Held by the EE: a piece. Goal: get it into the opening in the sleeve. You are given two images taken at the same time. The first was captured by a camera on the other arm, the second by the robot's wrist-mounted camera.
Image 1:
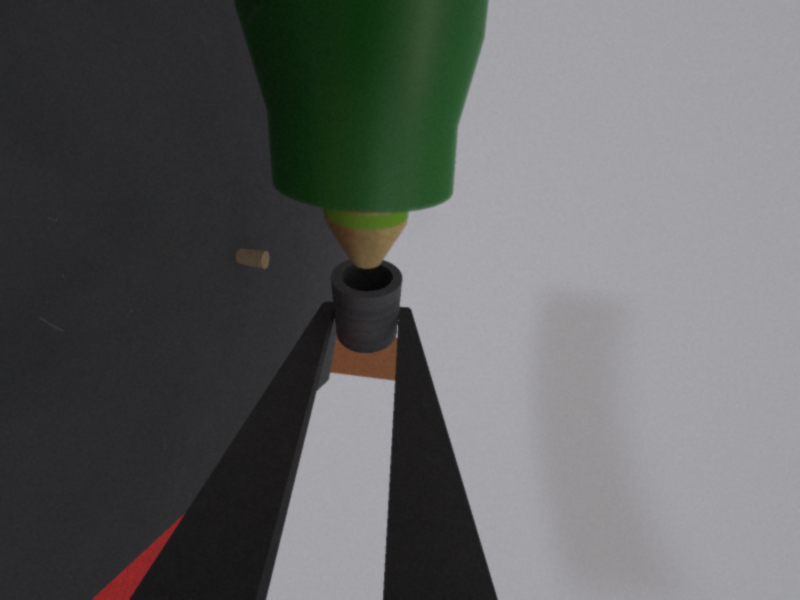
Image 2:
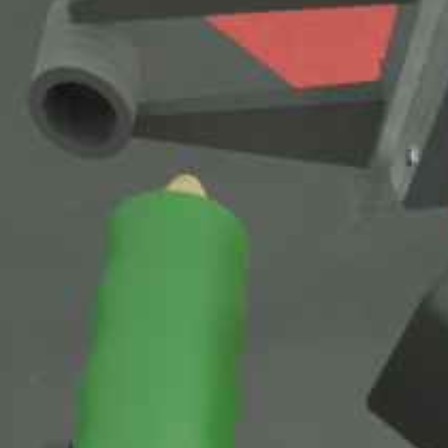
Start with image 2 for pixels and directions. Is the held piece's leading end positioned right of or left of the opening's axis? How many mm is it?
23 mm right
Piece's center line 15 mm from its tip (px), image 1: (366, 175)
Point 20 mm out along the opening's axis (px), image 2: (66, 189)
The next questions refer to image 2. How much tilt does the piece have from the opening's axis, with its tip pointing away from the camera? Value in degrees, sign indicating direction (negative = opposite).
0
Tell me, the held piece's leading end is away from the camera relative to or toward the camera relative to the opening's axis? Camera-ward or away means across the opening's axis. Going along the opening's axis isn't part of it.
Toward
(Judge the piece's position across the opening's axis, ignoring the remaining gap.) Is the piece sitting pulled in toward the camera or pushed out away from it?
Pulled in toward the camera, 10 mm.
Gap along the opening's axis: 20 mm
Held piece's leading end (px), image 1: (366, 260)
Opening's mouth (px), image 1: (367, 275)
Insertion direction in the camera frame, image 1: [-0.08, 0.77, 0.63]
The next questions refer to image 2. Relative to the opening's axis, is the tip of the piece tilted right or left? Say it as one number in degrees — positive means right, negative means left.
0
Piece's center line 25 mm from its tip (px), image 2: (173, 292)
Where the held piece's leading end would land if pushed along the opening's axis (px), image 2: (195, 110)
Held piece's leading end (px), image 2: (186, 186)
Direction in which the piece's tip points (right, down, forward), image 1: [-0.08, 0.77, 0.63]
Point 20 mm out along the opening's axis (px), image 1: (367, 212)
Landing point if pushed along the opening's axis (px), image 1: (366, 334)
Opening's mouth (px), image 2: (81, 116)
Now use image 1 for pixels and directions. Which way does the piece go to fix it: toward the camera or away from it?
Away from the camera, 25 mm.
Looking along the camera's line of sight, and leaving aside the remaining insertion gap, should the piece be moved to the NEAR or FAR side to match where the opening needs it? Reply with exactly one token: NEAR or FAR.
FAR
